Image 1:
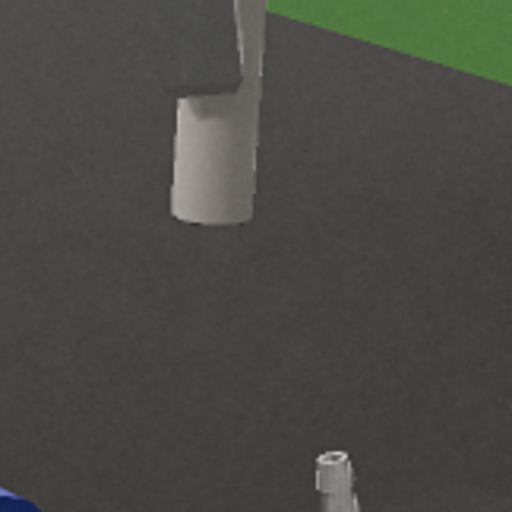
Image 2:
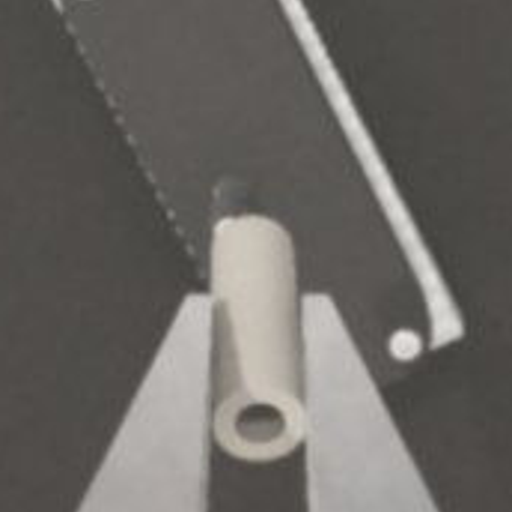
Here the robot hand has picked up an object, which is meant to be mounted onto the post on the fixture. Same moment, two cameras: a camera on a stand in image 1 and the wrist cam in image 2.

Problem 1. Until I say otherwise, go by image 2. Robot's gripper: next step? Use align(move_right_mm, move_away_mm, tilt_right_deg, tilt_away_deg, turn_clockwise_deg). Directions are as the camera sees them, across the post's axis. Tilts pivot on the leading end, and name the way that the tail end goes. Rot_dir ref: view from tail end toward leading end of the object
align(-3.0, 11.1, -2, -11, 0)
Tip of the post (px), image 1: (332, 457)
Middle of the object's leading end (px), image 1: (211, 215)
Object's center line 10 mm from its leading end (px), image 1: (216, 134)
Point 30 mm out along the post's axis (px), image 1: (301, 219)
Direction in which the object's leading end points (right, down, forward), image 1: [-0.08, 0.96, 0.28]
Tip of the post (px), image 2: (229, 231)
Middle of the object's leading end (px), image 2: (252, 248)
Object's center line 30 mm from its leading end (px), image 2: (260, 421)
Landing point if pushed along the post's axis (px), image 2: (252, 157)
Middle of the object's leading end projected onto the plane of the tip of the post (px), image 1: (245, 456)
